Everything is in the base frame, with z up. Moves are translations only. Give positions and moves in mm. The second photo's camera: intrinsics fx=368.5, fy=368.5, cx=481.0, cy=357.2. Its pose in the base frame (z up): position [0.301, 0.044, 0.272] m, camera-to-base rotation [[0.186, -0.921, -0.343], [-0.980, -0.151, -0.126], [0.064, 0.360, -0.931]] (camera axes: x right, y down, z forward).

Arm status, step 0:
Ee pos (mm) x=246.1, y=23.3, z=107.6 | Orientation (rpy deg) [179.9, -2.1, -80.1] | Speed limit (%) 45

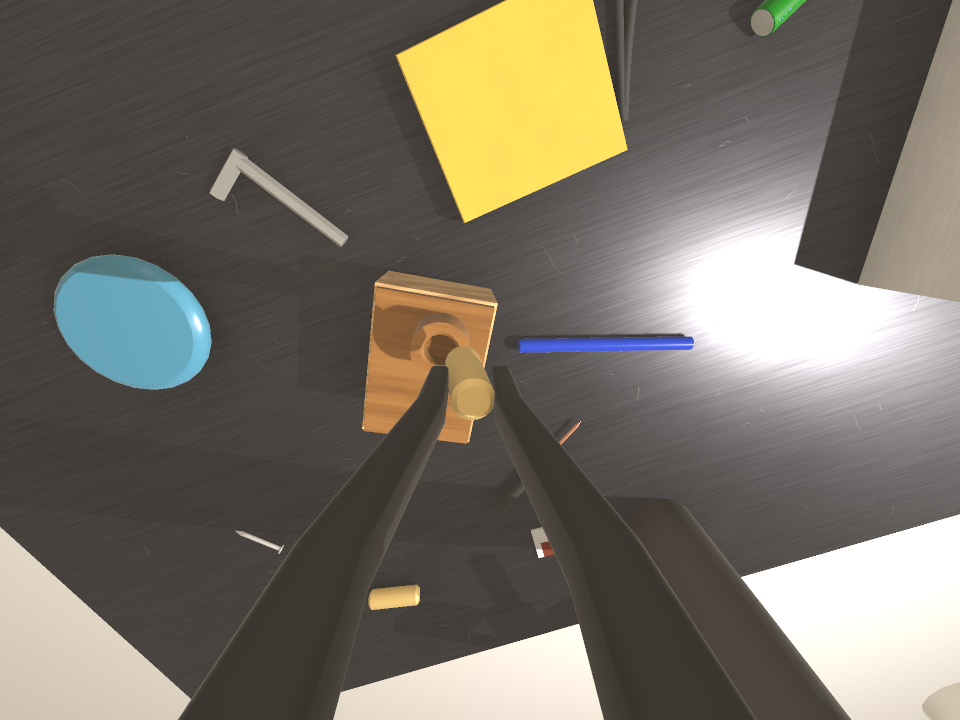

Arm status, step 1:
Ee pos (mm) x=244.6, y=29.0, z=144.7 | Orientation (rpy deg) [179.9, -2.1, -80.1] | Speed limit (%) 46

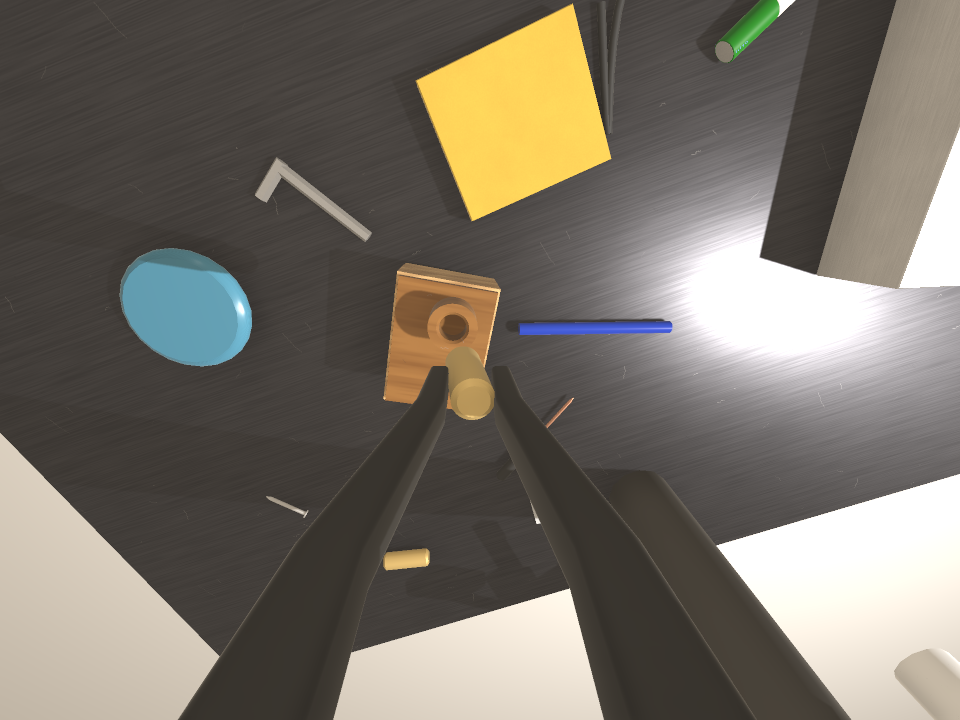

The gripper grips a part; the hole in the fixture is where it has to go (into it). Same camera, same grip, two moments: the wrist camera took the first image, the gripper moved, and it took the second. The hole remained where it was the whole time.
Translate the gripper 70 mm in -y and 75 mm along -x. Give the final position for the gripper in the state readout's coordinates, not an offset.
x=169.6, y=-41.0, z=144.7
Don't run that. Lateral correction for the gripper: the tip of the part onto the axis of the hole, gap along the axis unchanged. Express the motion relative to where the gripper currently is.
x=-2.7, y=4.4, z=0.0
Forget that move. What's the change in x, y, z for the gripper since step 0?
x=-1.5, y=5.7, z=37.1
